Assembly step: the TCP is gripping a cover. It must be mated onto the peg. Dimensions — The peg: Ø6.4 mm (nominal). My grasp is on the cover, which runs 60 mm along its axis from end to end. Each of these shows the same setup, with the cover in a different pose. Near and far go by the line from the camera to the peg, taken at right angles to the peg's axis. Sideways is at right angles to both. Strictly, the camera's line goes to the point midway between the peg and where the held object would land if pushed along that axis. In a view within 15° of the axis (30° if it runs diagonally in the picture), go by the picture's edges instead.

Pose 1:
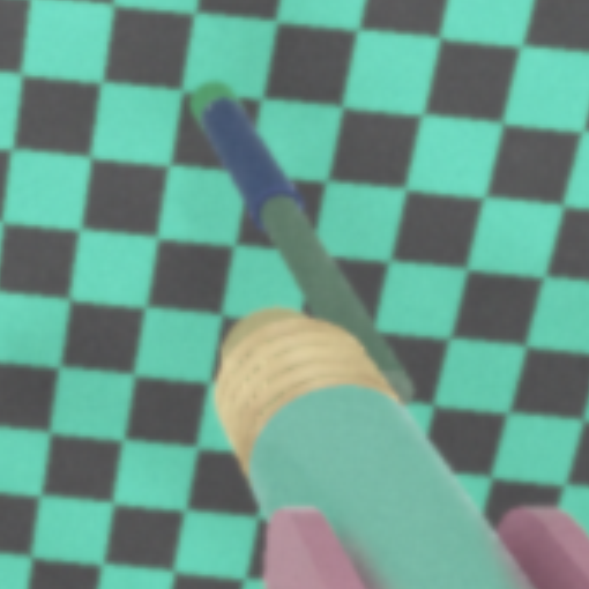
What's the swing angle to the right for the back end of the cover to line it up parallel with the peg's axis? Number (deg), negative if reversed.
-3
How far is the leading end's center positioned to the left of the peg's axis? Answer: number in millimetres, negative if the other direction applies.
9.7
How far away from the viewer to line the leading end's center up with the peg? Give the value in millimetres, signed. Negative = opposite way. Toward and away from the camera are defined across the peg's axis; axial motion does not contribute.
17.5
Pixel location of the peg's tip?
x=390, y=398
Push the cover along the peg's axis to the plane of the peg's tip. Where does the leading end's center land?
x=257, y=320

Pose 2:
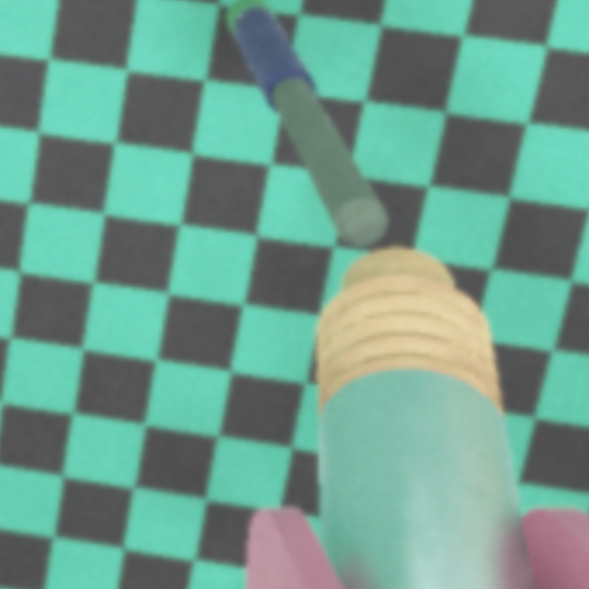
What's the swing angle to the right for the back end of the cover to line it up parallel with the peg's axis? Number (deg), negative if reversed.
14
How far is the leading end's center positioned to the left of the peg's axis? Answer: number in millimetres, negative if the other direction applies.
0.0
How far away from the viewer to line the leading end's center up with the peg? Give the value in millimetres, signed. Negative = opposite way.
-0.1
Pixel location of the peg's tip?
x=362, y=225
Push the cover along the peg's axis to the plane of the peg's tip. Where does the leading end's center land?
x=363, y=226

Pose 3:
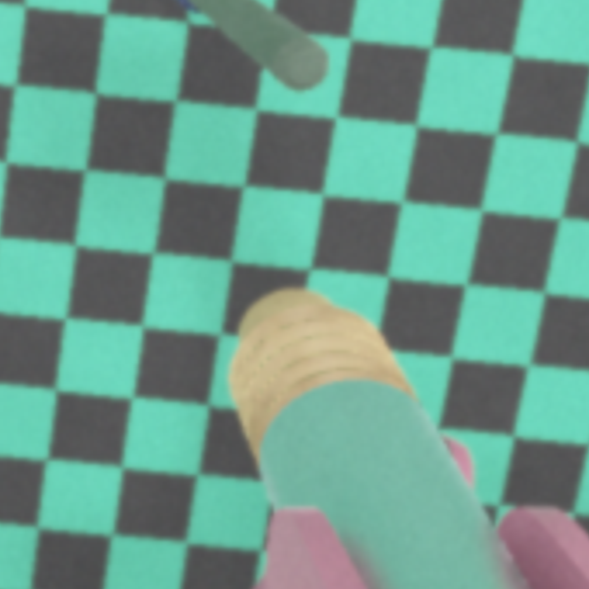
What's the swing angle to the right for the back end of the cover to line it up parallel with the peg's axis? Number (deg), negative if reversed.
-1
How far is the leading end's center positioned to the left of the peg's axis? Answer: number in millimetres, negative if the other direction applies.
1.8
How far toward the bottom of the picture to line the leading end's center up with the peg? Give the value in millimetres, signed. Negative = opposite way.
-29.7
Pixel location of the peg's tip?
x=304, y=66
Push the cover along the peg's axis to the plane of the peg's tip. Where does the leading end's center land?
x=273, y=307

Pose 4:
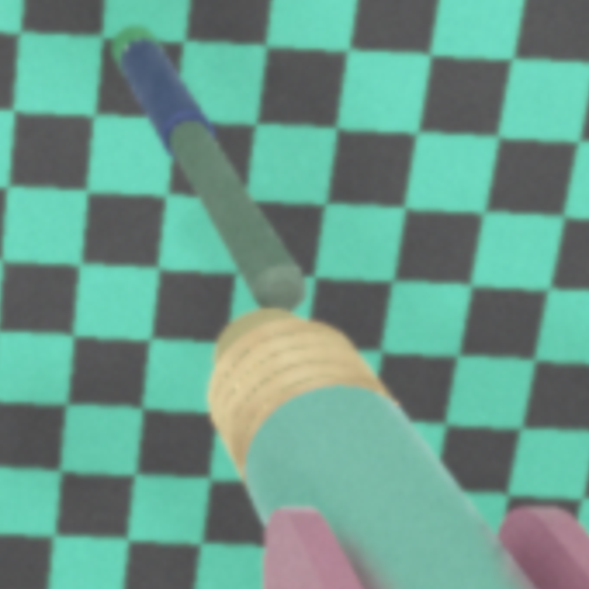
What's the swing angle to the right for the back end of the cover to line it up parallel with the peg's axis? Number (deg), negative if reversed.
-2
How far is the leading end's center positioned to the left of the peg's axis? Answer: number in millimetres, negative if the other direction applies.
5.2
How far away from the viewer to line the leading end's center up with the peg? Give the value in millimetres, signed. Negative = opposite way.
-2.8
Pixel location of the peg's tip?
x=282, y=294
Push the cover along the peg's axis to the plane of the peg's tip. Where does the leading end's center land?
x=253, y=333

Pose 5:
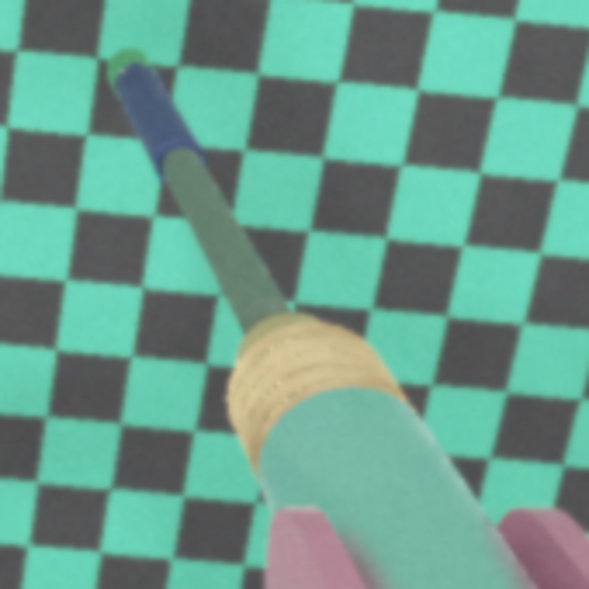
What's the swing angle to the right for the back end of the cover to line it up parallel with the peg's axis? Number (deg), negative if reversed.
0
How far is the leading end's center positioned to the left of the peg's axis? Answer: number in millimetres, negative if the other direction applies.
0.0
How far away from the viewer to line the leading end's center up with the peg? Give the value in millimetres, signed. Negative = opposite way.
0.0
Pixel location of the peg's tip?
x=269, y=325
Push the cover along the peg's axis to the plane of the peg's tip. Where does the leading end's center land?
x=269, y=325

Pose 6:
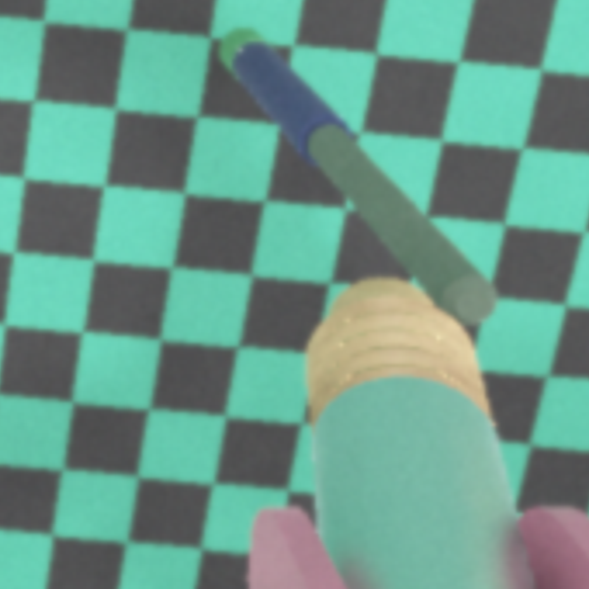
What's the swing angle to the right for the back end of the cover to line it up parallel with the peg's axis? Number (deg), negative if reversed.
15
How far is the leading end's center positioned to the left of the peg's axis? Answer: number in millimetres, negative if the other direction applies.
9.1
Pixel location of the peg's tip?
x=473, y=305
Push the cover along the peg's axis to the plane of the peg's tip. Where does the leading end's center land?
x=376, y=312

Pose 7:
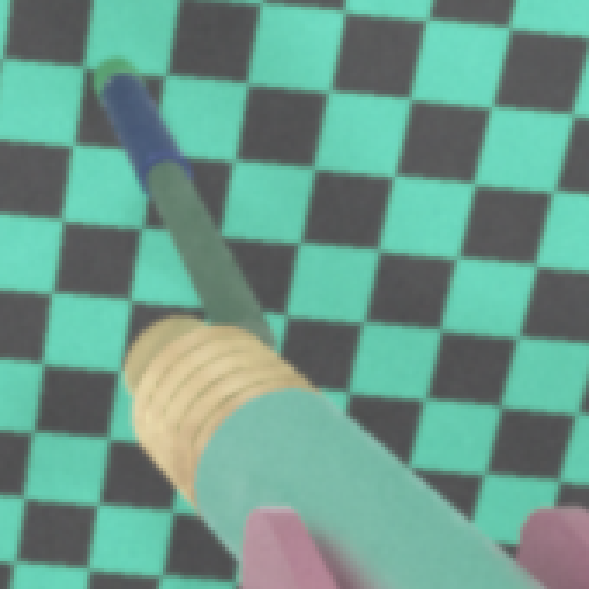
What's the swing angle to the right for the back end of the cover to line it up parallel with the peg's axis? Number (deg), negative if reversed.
-15
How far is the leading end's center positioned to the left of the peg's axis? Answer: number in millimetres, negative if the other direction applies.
9.2
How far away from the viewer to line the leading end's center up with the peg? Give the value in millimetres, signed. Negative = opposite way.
4.8
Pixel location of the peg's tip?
x=252, y=350
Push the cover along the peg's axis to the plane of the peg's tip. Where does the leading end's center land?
x=164, y=345
